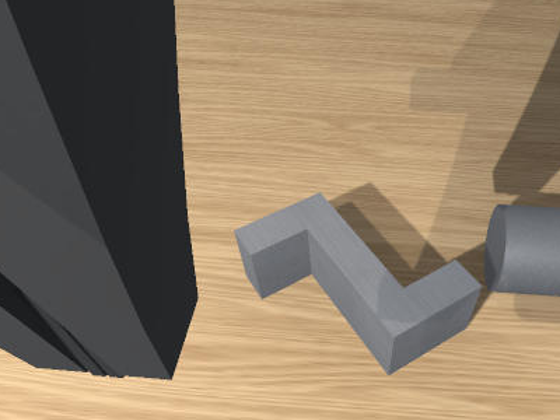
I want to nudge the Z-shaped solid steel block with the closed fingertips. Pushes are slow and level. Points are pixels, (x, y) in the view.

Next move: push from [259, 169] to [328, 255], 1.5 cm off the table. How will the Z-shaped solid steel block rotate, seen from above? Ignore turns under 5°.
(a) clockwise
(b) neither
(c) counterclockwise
b
